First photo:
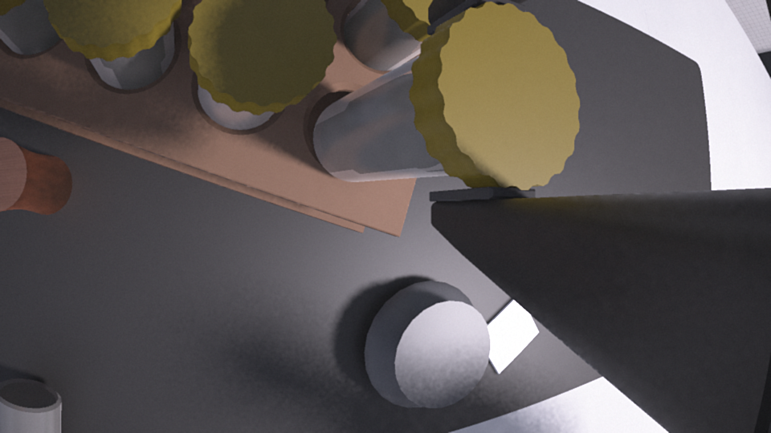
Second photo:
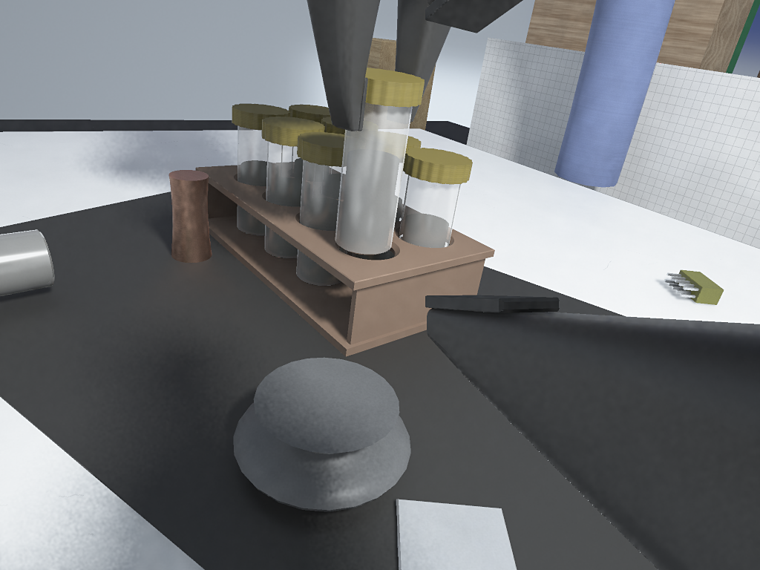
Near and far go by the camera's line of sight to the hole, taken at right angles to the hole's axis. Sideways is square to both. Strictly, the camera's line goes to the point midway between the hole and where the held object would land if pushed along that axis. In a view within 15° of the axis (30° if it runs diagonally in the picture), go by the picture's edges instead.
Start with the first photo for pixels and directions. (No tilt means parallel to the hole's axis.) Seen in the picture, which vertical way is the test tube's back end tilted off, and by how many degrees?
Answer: Down, 2°

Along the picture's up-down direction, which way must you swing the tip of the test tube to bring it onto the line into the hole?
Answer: Downward

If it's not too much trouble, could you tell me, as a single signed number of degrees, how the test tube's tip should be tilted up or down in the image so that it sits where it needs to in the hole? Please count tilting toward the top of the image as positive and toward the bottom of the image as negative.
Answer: -2°

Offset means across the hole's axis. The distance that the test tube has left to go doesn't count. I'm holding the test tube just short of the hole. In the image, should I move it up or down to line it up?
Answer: up

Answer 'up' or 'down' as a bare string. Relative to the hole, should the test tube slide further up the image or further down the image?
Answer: up

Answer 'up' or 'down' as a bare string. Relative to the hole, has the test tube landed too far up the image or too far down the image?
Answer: down
